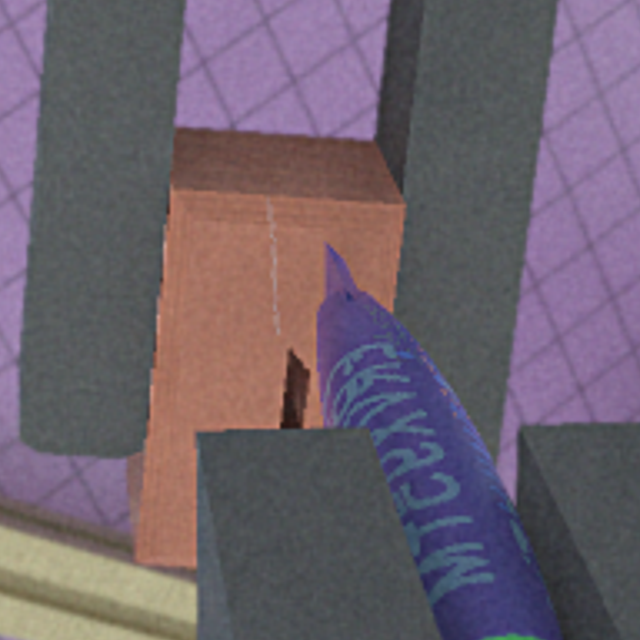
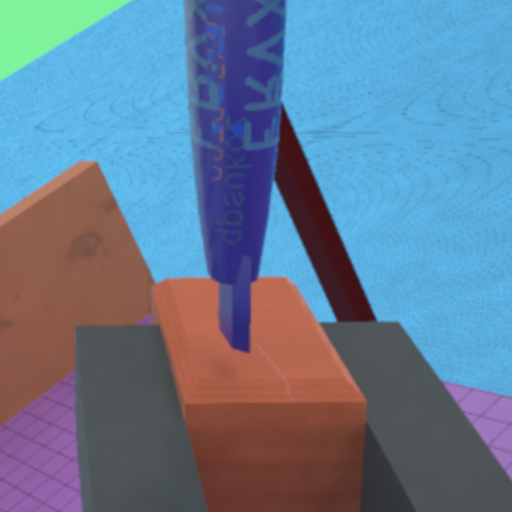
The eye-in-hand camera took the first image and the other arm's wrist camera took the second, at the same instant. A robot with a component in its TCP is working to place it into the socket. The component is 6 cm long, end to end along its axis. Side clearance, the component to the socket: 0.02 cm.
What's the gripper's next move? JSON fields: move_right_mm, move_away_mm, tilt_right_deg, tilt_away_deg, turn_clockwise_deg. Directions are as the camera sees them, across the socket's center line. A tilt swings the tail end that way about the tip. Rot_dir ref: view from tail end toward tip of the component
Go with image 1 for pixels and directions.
{"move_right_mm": -4.9, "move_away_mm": 8.3, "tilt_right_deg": -1, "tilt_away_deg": 0, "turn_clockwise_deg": 6}
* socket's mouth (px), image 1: [294, 403]
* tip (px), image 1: [333, 290]
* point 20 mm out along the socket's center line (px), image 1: [333, 538]
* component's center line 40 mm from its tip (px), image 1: [453, 576]
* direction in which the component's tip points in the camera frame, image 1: [0.02, -0.27, 0.96]
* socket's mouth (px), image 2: [228, 322]
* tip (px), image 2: [231, 338]
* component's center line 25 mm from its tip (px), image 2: [233, 76]
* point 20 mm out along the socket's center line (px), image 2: [233, 131]
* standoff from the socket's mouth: 2.5 mm
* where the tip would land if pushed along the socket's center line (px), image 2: [231, 362]
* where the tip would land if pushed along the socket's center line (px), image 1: [329, 277]
